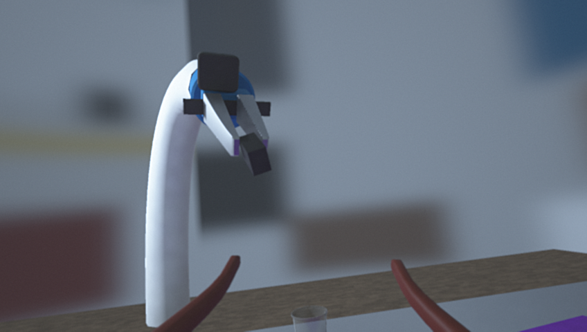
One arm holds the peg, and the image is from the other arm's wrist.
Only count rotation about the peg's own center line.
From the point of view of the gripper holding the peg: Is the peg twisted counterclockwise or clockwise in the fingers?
Clockwise
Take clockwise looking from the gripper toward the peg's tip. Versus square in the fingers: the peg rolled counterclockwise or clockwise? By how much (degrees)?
Clockwise, 17°
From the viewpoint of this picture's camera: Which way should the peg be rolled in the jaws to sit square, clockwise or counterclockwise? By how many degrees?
Clockwise, 17°
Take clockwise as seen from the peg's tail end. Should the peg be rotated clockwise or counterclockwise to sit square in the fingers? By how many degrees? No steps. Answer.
Counterclockwise, 17°
